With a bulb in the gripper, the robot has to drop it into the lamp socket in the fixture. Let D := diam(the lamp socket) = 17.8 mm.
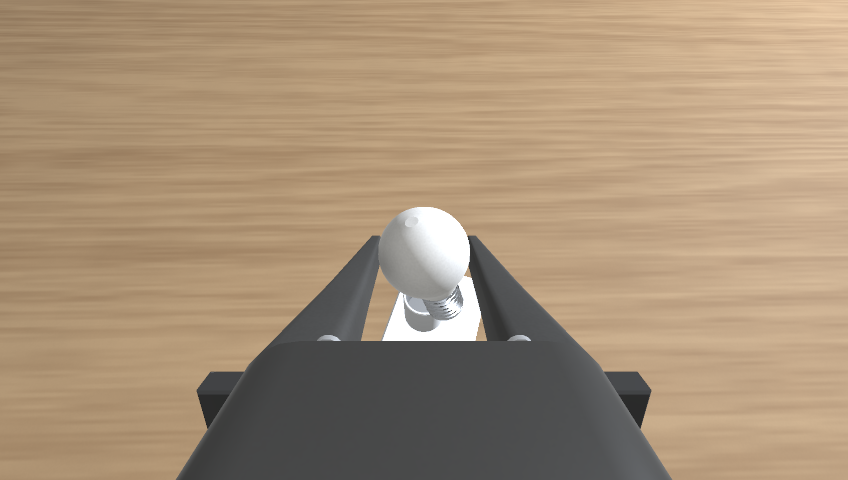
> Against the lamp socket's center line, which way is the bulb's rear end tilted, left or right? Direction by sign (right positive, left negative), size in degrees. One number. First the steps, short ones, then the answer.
Bottom at (445, 304)
50 mm back along its center line: (415, 230)
If it were straight, that would be at (453, 244)
The difference has a component of 40.0 px left
At about 2.92 px/mm, that's 40.0 / 2.92 = 13.7 mm
Its rear end leans asin(13.7 / 50) = 16° that way, so its bottom points right
=> -16
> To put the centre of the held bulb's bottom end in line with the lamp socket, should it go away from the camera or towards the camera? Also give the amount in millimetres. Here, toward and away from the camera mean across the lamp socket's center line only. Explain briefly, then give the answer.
Bottom at (445, 304), lamp socket at (424, 295)
Gap along the axis ≈ 8.4 mm
Pushed straight in, it lands at (444, 311)
Its miss has a component of 15.2 px towards the camera
Scale that way ≈ 1.97 px/mm
Offset = 15.2 / 1.97 = 7.7 mm
=> away, 7.7 mm
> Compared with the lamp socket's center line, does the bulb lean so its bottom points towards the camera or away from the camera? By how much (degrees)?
towards, 7 deg
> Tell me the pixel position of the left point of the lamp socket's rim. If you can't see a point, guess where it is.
(405, 293)
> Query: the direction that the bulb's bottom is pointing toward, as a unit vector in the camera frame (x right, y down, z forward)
[0.25, 0.64, 0.72]
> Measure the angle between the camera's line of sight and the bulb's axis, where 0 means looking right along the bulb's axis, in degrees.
34 deg
